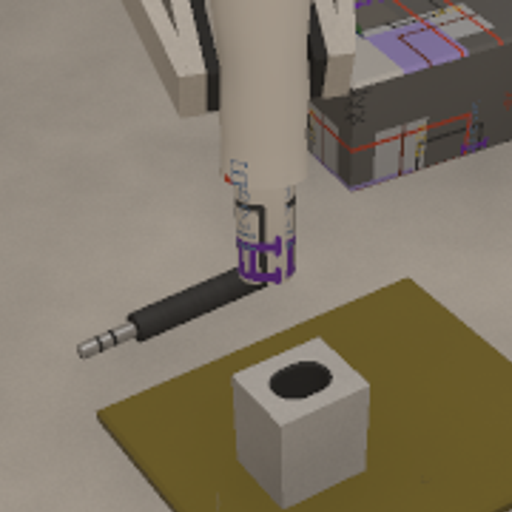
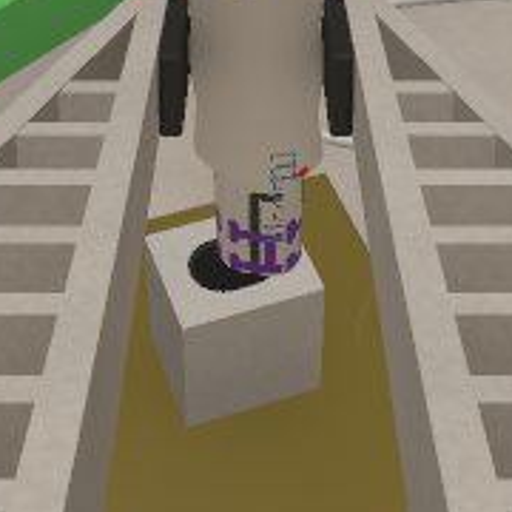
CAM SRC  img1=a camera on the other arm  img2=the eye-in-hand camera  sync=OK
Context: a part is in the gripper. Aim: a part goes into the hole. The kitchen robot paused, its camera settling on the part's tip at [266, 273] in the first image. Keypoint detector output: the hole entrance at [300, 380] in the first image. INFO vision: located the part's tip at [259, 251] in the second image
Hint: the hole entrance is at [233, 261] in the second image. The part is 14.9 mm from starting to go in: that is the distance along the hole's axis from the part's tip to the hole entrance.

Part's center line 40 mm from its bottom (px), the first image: [260, 23]
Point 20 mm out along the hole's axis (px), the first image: [300, 282]
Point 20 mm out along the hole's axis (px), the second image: [231, 152]
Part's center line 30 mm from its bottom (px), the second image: [256, 67]
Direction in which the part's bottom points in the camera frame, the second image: [0.01, 0.74, 0.67]
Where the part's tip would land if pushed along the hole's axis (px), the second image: [259, 331]
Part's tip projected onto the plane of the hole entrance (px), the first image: [268, 344]

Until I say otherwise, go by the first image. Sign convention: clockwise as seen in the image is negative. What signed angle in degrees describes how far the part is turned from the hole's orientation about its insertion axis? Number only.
-34

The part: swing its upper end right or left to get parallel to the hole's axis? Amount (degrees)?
0 degrees

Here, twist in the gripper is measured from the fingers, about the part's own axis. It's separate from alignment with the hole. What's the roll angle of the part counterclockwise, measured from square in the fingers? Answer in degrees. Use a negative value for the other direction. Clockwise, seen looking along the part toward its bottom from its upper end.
-14

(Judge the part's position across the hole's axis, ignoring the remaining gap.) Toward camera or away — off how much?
10.3 mm away from the camera.

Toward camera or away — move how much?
10.3 mm toward the camera.
